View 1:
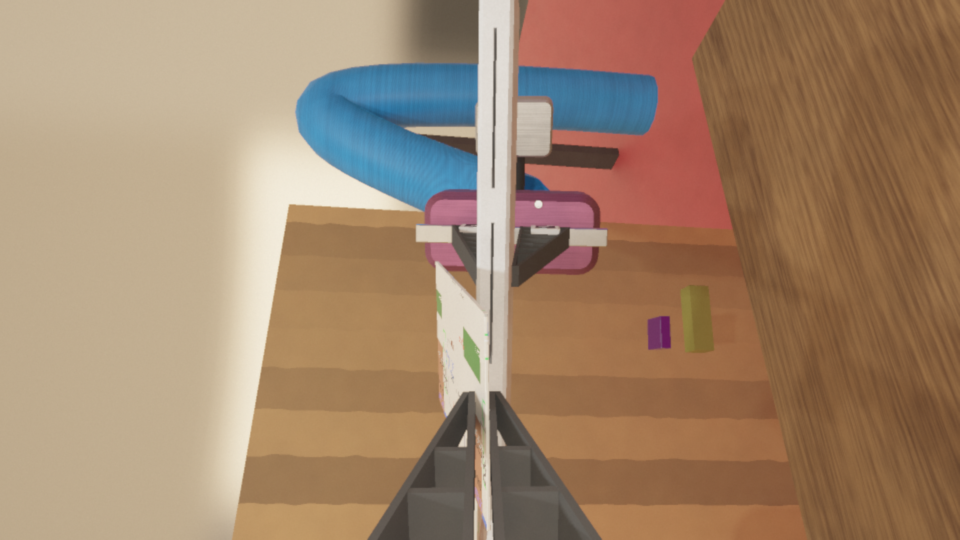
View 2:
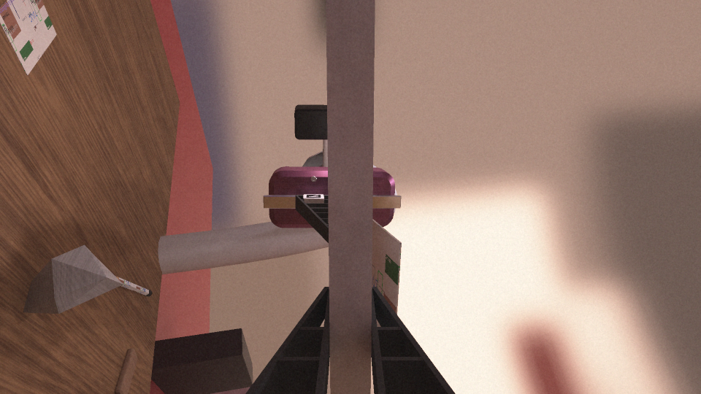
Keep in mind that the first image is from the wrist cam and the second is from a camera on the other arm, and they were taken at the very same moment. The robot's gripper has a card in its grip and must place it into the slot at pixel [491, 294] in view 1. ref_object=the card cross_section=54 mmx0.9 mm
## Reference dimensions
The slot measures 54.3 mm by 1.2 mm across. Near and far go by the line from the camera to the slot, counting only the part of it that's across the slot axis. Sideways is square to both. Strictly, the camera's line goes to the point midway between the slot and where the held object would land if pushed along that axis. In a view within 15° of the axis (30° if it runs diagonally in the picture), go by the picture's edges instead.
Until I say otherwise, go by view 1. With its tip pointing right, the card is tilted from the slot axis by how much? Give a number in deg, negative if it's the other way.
-14.8
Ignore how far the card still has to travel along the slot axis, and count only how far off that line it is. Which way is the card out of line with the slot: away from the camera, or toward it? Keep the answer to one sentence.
It is out of line away from the camera.
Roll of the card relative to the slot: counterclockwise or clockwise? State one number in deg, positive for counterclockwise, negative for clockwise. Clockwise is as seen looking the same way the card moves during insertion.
1.3
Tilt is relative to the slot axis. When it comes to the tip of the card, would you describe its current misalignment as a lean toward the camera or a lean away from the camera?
Away
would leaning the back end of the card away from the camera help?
yes
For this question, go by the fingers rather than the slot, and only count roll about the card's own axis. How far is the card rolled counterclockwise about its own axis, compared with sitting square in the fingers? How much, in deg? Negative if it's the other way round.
0.1
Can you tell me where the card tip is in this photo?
(438, 331)
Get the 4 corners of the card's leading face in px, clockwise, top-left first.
(435, 265), (438, 264), (441, 395), (439, 396)
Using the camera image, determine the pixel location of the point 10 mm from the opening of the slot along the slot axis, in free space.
(489, 301)
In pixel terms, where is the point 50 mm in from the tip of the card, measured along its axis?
(461, 375)
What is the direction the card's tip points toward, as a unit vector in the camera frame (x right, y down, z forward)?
[-0.20, -0.15, 0.97]
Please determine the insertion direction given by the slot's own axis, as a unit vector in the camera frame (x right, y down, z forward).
[0.10, -0.20, 0.98]
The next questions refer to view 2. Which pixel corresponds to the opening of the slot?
(350, 271)
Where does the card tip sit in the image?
(397, 302)
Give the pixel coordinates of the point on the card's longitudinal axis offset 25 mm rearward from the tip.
(376, 278)
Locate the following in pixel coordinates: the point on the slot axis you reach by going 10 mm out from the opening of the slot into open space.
(350, 262)
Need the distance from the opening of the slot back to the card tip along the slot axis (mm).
1.3 mm
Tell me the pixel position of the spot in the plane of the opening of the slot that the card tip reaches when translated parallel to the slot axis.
(397, 303)
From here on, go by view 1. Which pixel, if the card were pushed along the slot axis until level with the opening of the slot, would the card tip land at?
(439, 330)
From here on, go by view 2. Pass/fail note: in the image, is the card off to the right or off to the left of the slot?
Off to the right
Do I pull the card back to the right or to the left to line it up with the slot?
left
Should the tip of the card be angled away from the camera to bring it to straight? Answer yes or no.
no
